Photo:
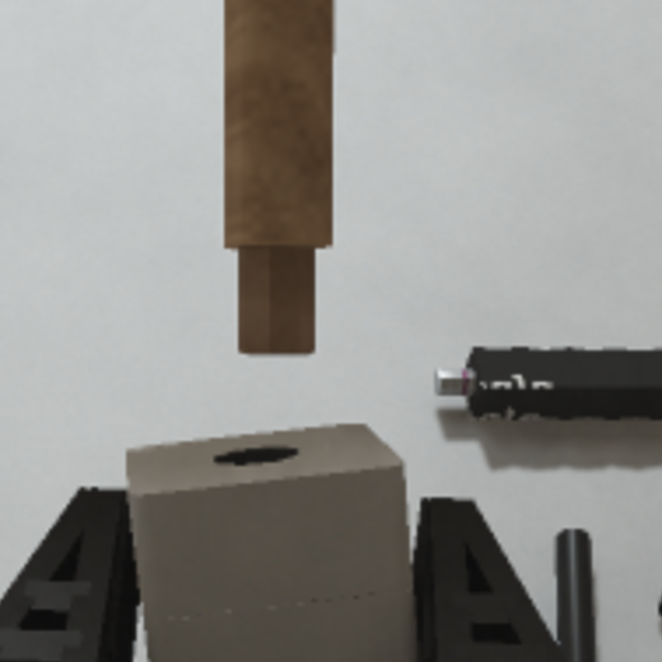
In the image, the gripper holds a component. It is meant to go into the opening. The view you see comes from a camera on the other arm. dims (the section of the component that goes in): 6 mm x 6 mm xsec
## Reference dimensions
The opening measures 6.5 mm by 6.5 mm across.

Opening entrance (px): (256, 455)
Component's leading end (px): (276, 354)
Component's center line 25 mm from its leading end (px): (277, 37)
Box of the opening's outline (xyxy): [215, 447, 297, 464]
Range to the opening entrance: 11.8 cm
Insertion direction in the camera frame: [0.09, 0.97, 0.25]
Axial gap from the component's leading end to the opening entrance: 7.3 mm
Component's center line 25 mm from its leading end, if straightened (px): (246, 35)
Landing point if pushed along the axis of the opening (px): (284, 441)
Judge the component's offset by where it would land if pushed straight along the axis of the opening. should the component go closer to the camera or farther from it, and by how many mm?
closer to the camera, 5.1 mm
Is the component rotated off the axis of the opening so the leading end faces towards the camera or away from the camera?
Towards
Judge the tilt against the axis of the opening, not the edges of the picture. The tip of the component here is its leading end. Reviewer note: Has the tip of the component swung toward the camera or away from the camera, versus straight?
The tip has swung 5° toward the camera.
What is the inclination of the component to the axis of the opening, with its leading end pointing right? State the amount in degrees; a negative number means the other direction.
-6
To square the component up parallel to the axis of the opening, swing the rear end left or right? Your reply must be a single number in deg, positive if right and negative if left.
-6
